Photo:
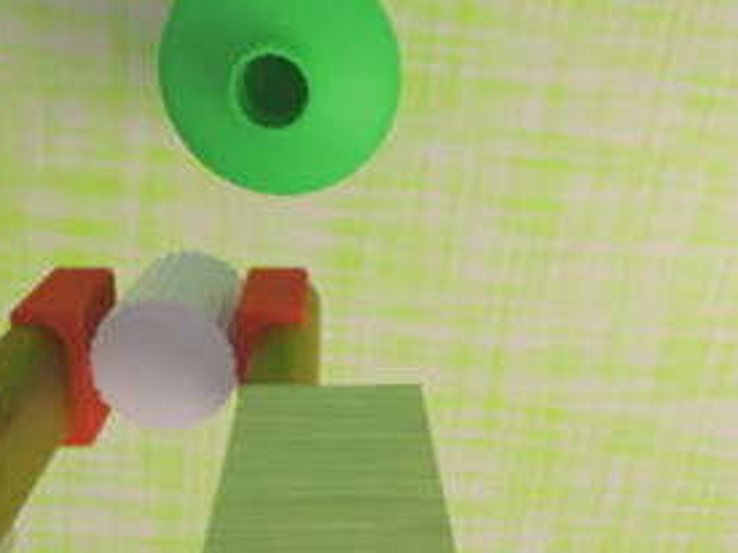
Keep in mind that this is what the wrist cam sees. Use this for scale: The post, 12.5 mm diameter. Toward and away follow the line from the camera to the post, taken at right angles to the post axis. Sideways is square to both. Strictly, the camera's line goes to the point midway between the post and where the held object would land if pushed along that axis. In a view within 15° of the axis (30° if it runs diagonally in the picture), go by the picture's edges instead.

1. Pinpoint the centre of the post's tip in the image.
(271, 92)
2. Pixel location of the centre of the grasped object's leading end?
(192, 310)
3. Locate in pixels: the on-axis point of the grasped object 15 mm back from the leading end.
(172, 349)
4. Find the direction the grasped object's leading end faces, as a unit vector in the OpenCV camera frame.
[-0.04, -0.36, 0.93]
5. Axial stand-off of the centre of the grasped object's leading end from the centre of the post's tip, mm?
Hard to tell from nearly end-on: probably 0 to 12 mm. A side view would settle it.
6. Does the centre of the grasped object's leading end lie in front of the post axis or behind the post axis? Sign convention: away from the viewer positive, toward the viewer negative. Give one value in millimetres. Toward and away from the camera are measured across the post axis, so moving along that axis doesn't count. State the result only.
33.7
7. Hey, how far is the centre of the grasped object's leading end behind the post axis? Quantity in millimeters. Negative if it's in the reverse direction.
33.7
